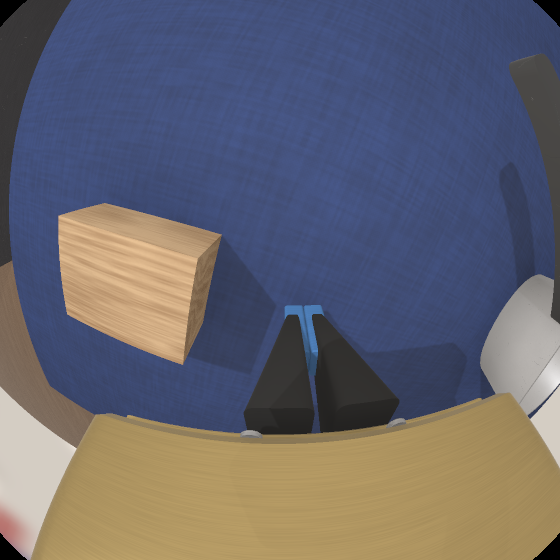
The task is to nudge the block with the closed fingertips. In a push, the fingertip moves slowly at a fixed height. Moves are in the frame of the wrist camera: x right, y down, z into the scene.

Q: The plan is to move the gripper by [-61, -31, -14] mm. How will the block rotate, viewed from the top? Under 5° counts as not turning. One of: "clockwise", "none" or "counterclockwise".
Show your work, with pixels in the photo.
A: The push goes from [302, 316] to [169, 249].
In the photo, it goes mostly left.
The center of mass is at [133, 276]. Projected to the push's height, it's at [144, 268].
The push's line passes above the center of mass.
Pushing left, above the center of mass, turns it counterclockwise.
Answer: counterclockwise

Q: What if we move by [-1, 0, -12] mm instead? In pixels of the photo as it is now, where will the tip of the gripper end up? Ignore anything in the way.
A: [303, 321]

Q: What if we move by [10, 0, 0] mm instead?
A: [323, 316]

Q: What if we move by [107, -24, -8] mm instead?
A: [480, 269]
